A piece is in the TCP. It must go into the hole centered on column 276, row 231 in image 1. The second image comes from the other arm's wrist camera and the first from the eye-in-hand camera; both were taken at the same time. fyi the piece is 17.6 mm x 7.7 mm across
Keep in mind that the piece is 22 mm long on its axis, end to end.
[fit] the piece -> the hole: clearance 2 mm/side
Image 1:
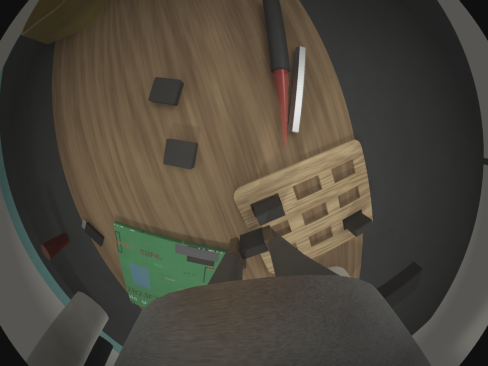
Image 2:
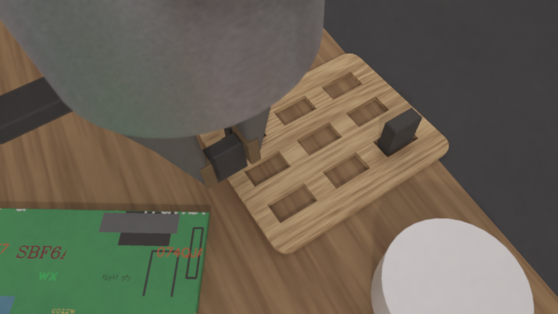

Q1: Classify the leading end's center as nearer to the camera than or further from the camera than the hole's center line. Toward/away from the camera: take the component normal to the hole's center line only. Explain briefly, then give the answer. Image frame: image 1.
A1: Image 1: leading end at (252, 234), hole at (276, 231)
Image 2: leading end at (229, 170), hole at (266, 168)
Let g be the gap along the axis, d the offset away from image 1's camera, and s the offset to the right in image 1
s ≈ -18.2 mm
In image 1 it looks -4.4 mm out along the axis: 0.53 g + 0.84 d + 0.11 s = -4.4
In image 2 it looks 0.6 mm out along the axis: 0.51 g - 0.8 d + 0.32 s = 0.6
Solving: g = 4.1 mm, d = -5.4 mm
Answer: nearer
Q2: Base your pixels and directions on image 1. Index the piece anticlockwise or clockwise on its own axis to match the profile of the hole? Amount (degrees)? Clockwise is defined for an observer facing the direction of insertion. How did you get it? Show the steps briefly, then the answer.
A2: Across its leading end, its midline runs from (242, 238) to (262, 231)
Matched to the hole, that would run from (242, 238) to (262, 231)
So it's rolled about 0°
Answer: 0 degrees
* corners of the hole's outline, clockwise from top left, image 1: (261, 230), (287, 219), (291, 231), (266, 242)
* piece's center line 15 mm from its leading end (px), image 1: (253, 245)
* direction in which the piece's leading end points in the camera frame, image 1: [0.00, -0.22, 0.97]
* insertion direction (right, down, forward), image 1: [-0.03, -0.23, 0.97]
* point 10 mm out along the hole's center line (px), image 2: (266, 157)
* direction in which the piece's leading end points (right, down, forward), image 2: [0.05, 0.53, 0.84]
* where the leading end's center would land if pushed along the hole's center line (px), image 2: (230, 174)
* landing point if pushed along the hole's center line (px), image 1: (252, 232)
